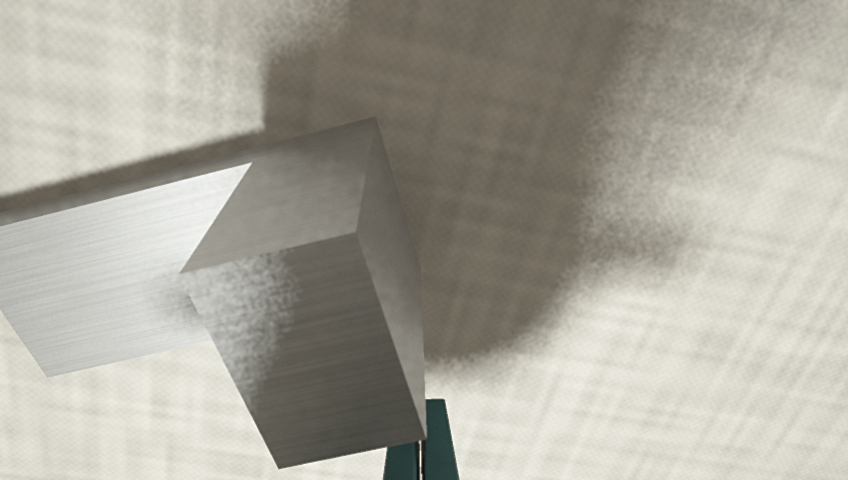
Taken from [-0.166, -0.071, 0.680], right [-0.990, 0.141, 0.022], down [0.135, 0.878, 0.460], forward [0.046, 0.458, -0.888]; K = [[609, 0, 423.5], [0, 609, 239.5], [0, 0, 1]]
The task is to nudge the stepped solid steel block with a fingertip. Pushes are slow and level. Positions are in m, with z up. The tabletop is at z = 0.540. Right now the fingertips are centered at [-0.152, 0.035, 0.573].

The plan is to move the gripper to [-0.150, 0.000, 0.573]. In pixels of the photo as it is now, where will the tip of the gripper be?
[387, 311]

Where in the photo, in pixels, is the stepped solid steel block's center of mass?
[261, 269]

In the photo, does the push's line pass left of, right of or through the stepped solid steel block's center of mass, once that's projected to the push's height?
Right of it

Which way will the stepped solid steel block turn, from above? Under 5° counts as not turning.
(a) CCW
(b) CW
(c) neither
a
